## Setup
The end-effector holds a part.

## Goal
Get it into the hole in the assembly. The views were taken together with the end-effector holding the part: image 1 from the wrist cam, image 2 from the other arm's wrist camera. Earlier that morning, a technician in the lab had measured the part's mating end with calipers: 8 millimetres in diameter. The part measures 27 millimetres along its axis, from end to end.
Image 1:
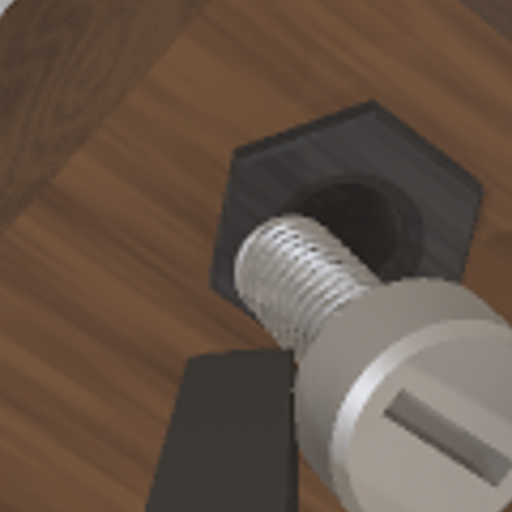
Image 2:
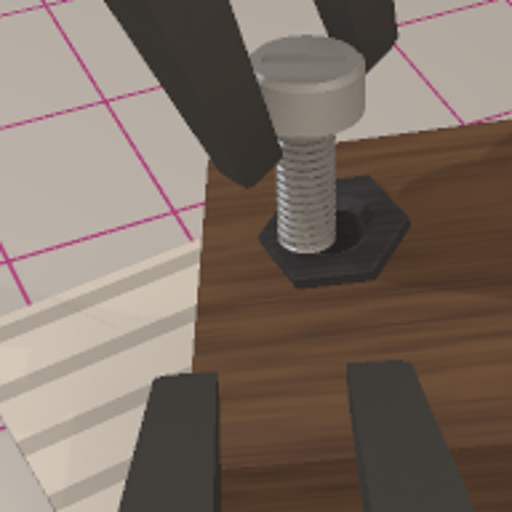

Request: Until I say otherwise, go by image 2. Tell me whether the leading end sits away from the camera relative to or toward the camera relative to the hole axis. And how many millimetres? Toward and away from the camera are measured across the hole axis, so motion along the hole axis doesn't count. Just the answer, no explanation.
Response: 3 mm toward

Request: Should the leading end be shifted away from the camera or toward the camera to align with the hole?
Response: Away

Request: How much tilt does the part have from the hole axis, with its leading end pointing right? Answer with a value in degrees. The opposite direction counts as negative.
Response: -12.1

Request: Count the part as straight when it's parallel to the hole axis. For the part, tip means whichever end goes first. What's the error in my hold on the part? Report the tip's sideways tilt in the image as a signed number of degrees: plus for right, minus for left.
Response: -12.1°

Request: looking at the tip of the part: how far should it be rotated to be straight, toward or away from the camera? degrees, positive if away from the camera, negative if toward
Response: +11.5°
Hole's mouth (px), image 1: (347, 243)
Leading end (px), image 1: (283, 264)
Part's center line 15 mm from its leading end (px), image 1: (368, 353)
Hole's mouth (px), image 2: (332, 224)
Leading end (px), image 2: (306, 238)
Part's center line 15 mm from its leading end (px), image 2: (305, 142)
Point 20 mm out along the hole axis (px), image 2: (305, 119)
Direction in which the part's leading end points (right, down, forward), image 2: [0.05, 0.85, 0.53]
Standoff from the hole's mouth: 2 mm
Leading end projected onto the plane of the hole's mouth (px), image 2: (308, 246)
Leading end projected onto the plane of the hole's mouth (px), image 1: (281, 253)
